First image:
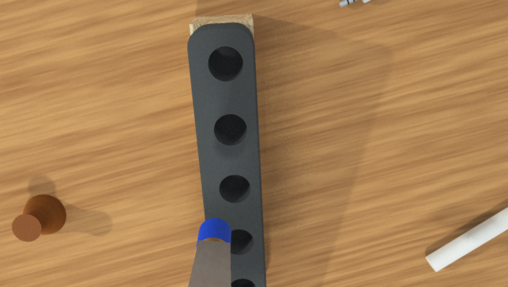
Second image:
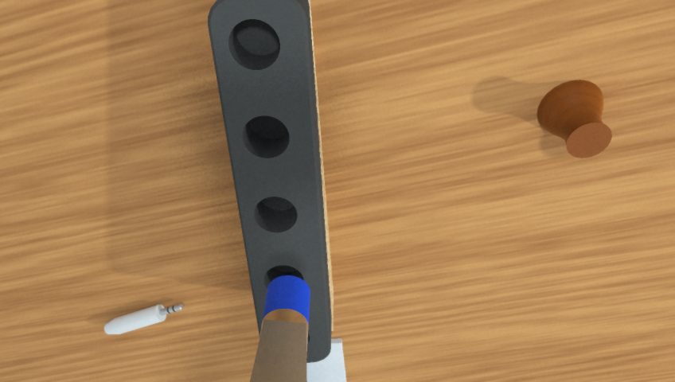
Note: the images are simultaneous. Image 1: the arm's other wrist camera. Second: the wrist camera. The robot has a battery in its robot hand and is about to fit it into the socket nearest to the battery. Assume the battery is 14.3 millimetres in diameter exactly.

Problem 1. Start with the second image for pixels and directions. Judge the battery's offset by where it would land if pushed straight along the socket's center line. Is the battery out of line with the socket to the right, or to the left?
right
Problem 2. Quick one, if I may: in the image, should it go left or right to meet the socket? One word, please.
left
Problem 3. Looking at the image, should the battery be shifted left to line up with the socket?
Yes
